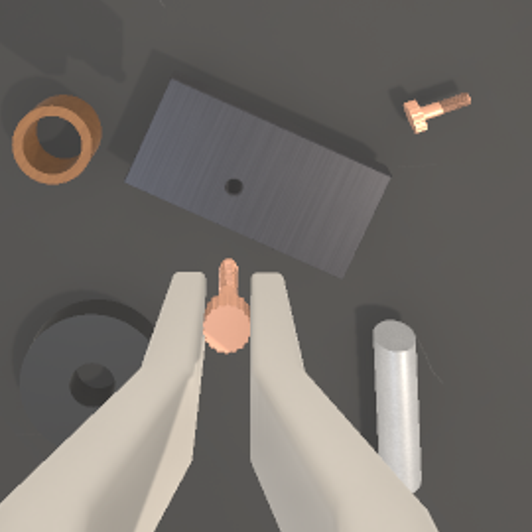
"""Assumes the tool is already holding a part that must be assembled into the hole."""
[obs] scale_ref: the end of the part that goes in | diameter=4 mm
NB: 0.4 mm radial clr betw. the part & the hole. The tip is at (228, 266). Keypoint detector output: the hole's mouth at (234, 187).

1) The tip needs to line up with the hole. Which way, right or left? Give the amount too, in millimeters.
Right, 0.2 mm
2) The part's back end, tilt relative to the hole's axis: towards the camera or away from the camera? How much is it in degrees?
Towards, 2 deg
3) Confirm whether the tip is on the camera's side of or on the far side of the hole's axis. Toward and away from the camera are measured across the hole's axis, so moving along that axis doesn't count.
Camera's side
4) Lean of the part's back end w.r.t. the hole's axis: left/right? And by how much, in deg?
Right, 1 deg
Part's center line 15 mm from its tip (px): (227, 312)
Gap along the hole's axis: 41.0 mm
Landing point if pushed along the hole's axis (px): (233, 181)
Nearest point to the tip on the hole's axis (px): (228, 275)
